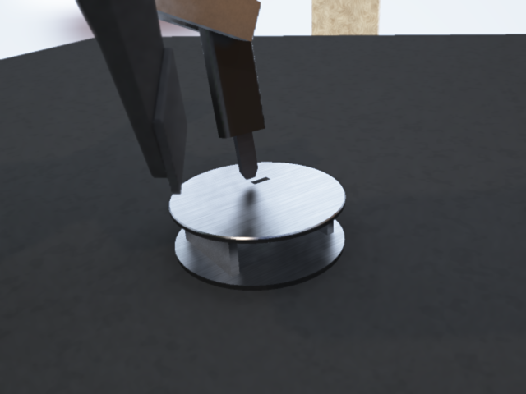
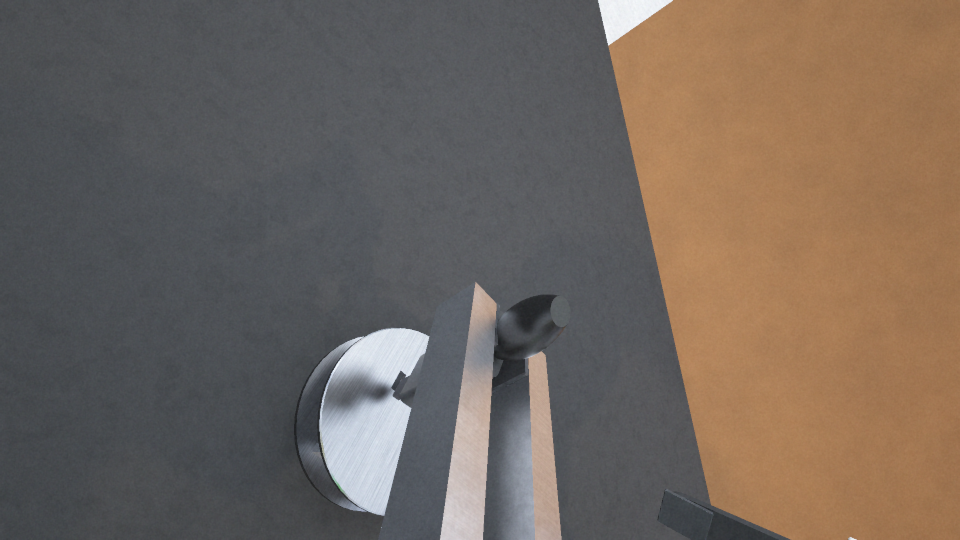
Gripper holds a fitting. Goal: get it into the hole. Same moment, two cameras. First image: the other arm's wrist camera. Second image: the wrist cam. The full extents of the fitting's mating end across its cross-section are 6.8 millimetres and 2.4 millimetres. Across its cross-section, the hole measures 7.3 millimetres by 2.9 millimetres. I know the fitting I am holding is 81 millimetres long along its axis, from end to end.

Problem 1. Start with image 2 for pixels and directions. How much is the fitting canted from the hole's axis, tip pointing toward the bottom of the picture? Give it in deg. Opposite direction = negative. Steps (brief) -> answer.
Tip at (396, 391)
50 mm back along its center line: (477, 351)
If it were straight, that would be at (503, 374)
The difference has a component of 26.4 px toward the top of the picture
At about 3.91 px/mm, that's 26.4 / 3.91 = 6.8 mm
Its rear end leans asin(6.8 / 50) = 8° that way, so its tip points toward the bottom of the picture
Final answer: 8
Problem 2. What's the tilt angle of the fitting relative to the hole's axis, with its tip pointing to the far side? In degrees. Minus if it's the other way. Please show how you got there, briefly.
Tip at (396, 391)
50 mm back along its center line: (477, 351)
If it were straight, that would be at (503, 374)
The difference has a component of 18.7 px to the near side
At about 2.64 px/mm, that's 18.7 / 2.64 = 7.1 mm
Its rear end leans asin(7.1 / 50) = 8° that way, so its tip points to the far side
Final answer: 8
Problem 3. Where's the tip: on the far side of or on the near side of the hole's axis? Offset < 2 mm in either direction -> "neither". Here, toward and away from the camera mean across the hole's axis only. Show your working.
Image 2: tip at (396, 391), hole at (398, 381)
Image 1: tip at (250, 178), hole at (260, 180)
Let g be the gap along the axis, d the offset away from image 2's camera, and s the offset downward in image 2
s ≈ 3.3 mm
In image 2 it looks -1.3 mm out along the axis: 0.57 g + 0.82 d - 0.02 s = -1.3
In image 1 it looks 1.0 mm out along the axis: 0.92 g - 0.09 d - 0.39 s = 1.0
Solving: g = 2.2 mm, d = -3.0 mm
Final answer: near side
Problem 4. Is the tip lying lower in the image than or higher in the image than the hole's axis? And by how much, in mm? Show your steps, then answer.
Tip at (396, 391), hole at (398, 381)
Gap along the axis ≈ 2.2 mm
Pushed straight in, it lands at (392, 392)
Its miss has a component of 9.7 px toward the bottom of the picture
Scale that way ≈ 2.95 px/mm
Offset = 9.7 / 2.95 = 3.3 mm
Final answer: lower, 3.3 mm
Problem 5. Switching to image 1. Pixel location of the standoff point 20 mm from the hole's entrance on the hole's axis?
(257, 129)
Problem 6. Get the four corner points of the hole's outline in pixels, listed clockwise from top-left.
(250, 182), (266, 176), (270, 179), (254, 184)
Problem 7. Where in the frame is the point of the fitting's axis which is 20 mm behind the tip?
(241, 124)
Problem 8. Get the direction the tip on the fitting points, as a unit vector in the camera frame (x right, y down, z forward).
[0.16, 0.95, 0.27]
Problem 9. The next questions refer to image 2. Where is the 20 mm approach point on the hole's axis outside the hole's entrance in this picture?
(434, 374)
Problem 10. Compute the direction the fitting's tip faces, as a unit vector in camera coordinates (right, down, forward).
[-0.57, 0.40, 0.72]
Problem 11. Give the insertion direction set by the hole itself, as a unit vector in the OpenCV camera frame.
[-0.70, 0.27, 0.66]
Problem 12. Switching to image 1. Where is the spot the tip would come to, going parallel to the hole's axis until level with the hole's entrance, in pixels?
(250, 183)
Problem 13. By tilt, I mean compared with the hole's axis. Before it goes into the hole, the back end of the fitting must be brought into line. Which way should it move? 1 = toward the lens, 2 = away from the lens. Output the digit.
1
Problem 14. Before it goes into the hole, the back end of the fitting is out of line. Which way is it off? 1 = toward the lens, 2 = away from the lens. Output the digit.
2
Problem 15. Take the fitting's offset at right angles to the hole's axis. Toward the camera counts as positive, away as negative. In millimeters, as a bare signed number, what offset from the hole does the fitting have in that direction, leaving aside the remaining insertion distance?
2.4
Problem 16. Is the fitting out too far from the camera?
No
